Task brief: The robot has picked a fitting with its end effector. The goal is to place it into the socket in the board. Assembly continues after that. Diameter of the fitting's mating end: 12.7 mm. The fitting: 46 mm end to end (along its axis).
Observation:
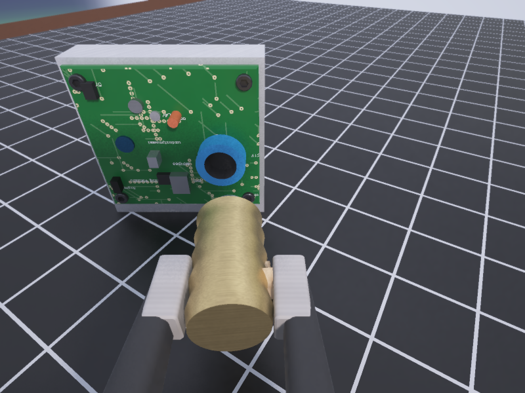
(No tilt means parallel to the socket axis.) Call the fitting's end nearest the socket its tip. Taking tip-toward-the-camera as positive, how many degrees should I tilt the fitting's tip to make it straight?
4 degrees

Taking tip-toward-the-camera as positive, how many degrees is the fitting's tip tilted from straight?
-4 degrees

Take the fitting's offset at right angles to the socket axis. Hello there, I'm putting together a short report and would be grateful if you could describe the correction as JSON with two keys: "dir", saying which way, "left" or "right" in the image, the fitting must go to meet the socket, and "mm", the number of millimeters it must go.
{"dir": "left", "mm": 6.0}

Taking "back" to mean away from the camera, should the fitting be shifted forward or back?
back

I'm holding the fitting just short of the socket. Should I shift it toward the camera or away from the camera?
I should shift it away from the camera.

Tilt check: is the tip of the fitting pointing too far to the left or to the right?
left
